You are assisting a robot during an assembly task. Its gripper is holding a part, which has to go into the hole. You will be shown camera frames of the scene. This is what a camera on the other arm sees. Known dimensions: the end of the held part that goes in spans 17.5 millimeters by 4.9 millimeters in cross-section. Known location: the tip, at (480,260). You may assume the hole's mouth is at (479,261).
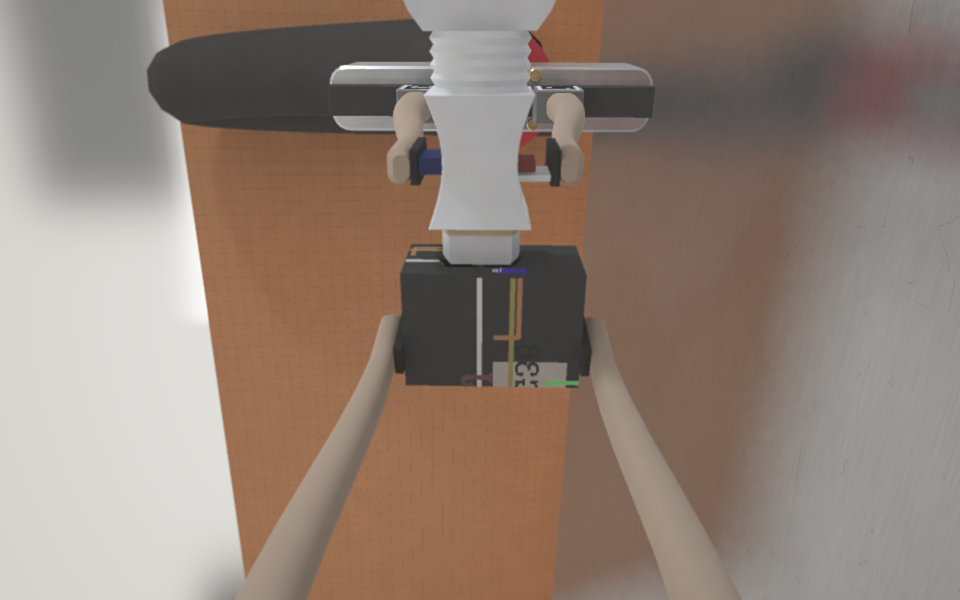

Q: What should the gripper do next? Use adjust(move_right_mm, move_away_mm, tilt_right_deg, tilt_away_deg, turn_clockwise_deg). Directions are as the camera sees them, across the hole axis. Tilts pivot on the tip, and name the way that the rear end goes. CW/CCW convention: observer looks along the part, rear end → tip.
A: adjust(-0.3, -0.1, 0, 0, 0)
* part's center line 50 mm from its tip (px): (480,19)
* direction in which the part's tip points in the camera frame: [0.00, 0.91, 0.41]
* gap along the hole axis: 0.0 cm
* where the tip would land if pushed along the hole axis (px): (480,261)
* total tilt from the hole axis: 0 degrees
